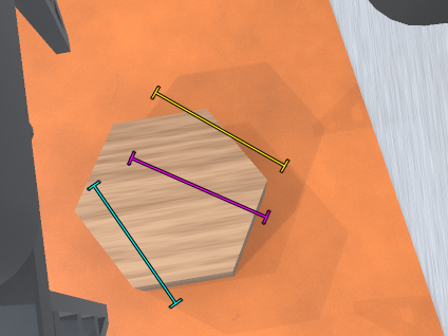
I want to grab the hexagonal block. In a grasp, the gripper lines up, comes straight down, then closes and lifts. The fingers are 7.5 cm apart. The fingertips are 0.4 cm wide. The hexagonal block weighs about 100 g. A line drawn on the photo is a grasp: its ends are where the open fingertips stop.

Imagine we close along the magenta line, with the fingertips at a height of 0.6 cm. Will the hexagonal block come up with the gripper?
No.
